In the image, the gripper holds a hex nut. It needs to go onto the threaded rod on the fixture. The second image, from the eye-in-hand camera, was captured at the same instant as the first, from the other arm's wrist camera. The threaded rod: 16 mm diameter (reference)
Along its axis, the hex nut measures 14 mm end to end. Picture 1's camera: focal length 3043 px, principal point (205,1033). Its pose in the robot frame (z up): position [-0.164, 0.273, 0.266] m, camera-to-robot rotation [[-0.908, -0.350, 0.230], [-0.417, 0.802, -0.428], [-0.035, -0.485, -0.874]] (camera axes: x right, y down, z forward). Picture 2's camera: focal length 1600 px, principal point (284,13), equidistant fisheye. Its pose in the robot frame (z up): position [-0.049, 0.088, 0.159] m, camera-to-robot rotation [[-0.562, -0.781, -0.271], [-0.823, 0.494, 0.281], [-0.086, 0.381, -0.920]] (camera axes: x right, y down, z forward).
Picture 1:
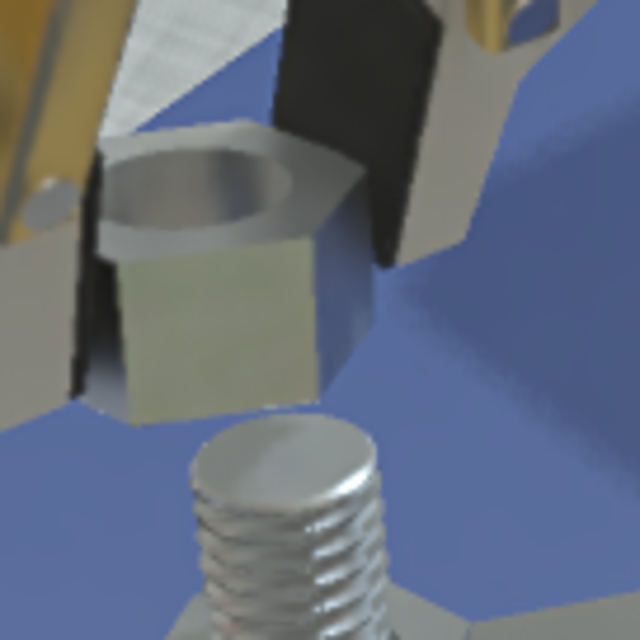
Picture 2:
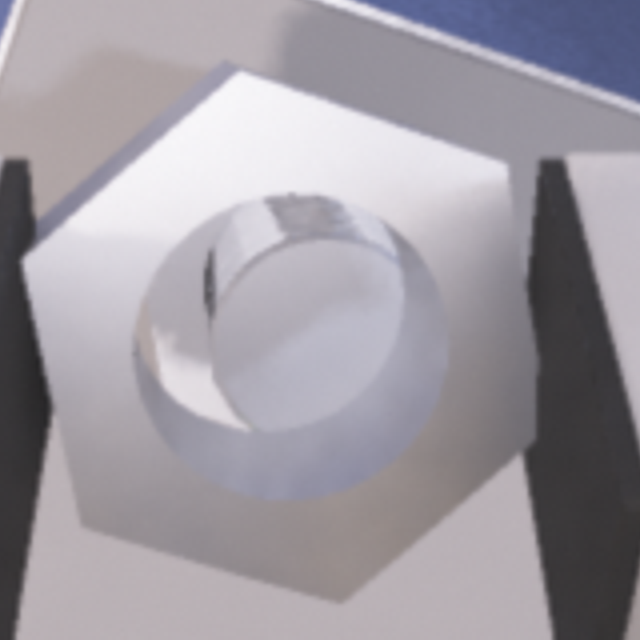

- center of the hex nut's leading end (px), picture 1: (196,349)
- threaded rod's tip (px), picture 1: (283,456)
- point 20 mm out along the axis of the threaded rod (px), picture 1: (259,229)
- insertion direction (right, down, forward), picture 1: [0.11, 0.76, 0.64]
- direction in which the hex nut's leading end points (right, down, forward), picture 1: [0.06, 0.80, 0.60]
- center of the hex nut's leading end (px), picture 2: (267,299)
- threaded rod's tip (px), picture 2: (325,346)
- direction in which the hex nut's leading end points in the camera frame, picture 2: [-0.10, -0.02, 0.99]
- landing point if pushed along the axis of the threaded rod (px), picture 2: (264,269)
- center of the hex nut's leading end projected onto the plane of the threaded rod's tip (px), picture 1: (208,448)
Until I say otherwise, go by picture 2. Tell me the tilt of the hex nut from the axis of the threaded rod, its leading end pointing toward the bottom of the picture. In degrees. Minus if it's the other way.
1
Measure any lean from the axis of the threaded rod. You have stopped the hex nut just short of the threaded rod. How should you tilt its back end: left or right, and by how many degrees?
Left, 4°
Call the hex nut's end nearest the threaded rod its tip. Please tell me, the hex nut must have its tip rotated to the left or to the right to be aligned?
To the right.
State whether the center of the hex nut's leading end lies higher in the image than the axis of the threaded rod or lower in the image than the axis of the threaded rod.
higher
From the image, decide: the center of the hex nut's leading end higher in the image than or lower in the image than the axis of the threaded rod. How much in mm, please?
5.3 mm higher
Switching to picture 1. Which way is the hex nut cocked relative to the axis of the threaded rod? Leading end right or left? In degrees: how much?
3 deg left
